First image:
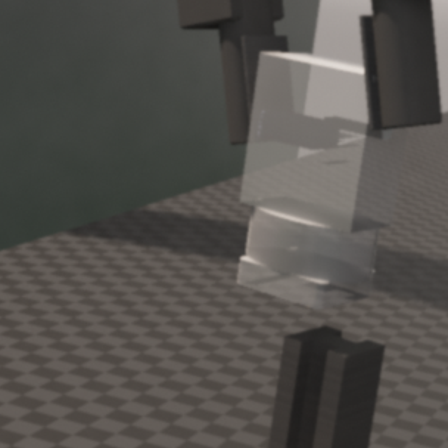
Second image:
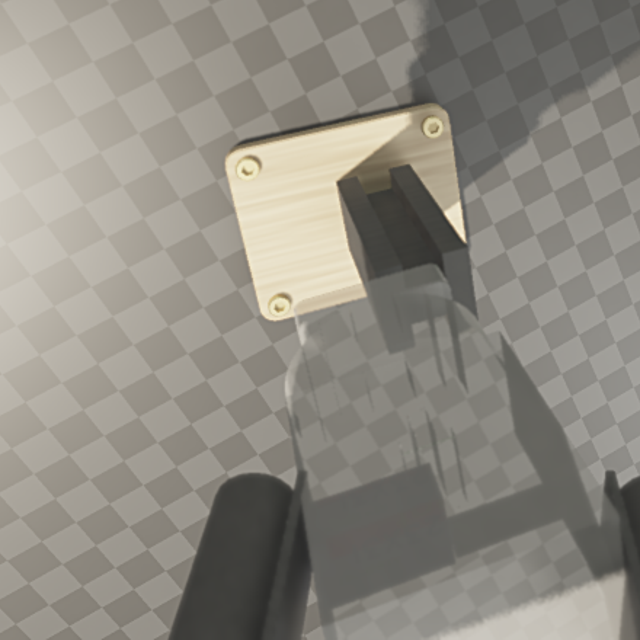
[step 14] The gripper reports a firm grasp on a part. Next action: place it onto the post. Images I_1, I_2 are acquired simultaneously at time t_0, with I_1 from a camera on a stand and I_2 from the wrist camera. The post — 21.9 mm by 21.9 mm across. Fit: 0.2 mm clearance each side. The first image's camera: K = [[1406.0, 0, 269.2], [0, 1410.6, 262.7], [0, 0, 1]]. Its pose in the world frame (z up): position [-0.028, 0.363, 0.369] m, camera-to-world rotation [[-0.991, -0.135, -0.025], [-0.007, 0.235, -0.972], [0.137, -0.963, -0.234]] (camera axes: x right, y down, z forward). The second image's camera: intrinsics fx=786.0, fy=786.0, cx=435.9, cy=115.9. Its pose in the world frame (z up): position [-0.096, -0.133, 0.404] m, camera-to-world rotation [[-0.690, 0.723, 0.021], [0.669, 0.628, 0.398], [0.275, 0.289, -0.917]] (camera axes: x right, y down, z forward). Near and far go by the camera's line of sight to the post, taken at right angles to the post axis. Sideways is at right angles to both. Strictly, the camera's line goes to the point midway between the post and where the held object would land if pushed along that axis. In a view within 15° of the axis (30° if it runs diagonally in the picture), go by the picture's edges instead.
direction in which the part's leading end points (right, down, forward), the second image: [-0.27, -0.29, 0.92]
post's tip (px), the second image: (428, 301)
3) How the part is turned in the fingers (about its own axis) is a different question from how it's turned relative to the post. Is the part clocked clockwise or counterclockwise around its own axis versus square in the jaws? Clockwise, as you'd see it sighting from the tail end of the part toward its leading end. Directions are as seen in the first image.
counterclockwise
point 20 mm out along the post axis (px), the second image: (454, 351)
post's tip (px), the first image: (335, 340)
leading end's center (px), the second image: (379, 343)
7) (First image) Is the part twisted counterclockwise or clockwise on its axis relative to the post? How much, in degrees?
counterclockwise, 1.1 degrees
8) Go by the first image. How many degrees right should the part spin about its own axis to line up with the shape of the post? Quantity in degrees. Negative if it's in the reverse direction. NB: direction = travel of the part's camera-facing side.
-1.1
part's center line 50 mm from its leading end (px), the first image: (328, 126)
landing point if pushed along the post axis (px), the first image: (298, 327)
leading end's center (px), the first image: (304, 290)
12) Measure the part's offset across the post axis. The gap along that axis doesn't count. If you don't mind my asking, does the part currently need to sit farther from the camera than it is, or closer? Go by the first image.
closer
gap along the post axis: 11.7 mm
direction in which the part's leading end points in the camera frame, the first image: [-0.14, 0.96, 0.23]
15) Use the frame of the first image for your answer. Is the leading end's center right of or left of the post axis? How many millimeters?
left, 11.4 mm
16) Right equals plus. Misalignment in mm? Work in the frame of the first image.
-11.4 mm
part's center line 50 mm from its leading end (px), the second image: (448, 527)
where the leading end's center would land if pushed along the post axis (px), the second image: (368, 314)
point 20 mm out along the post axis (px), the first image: (345, 275)
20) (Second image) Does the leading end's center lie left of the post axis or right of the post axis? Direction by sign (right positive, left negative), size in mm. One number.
-13.5
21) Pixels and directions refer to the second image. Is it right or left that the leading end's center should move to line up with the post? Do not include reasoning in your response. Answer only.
right
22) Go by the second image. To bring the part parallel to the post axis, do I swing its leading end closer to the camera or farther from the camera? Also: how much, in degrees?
0.0 degrees
